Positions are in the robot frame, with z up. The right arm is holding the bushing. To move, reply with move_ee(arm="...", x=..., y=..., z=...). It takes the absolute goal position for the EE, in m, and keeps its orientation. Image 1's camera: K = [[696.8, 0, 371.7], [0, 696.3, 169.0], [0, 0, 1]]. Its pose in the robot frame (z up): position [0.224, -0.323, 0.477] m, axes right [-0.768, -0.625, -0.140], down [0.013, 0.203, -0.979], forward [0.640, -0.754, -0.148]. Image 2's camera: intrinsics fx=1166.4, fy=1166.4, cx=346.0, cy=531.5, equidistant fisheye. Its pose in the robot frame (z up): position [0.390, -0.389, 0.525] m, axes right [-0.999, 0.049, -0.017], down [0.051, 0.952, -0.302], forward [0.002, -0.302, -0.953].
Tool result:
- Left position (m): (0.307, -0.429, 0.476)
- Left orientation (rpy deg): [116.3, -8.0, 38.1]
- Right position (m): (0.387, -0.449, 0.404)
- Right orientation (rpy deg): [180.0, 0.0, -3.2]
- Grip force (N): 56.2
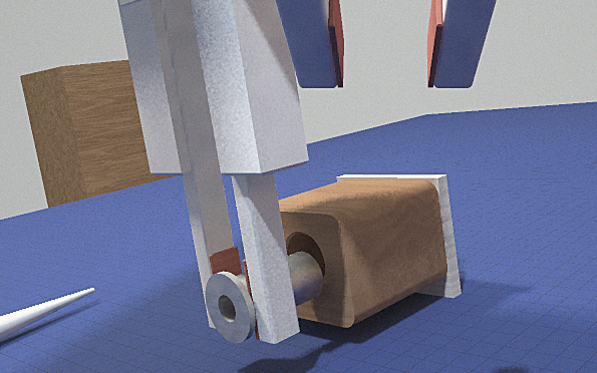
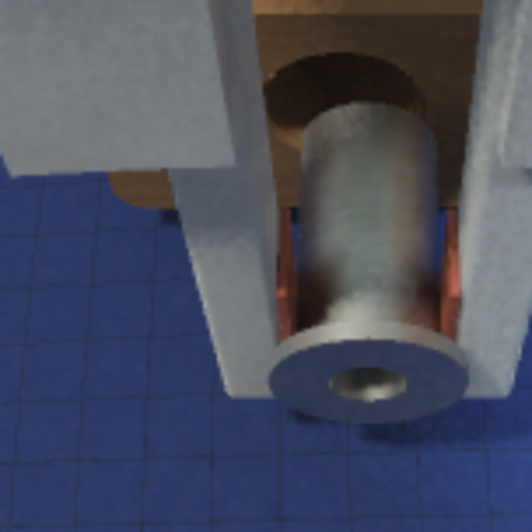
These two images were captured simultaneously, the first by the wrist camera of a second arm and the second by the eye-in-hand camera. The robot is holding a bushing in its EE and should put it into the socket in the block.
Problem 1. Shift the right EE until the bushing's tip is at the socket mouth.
move_ee(arm="right", x=0.390, y=-0.452, z=0.408)
